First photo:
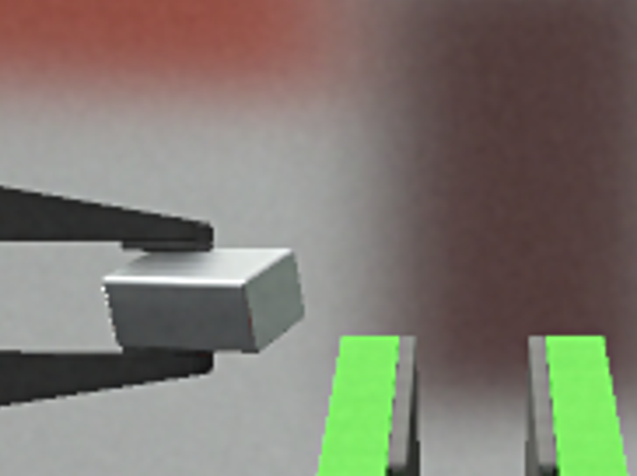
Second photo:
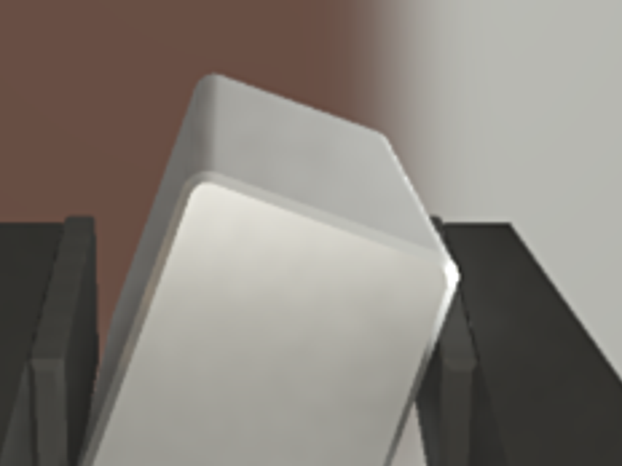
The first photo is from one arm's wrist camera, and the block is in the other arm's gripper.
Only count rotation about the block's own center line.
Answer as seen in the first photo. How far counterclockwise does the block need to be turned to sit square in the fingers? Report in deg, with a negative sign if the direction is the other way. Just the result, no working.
-20
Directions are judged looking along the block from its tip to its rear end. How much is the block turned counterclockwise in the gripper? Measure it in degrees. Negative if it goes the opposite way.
20
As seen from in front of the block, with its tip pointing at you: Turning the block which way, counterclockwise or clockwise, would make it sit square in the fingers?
Clockwise
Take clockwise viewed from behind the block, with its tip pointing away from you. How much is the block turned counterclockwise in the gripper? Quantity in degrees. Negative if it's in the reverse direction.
-20
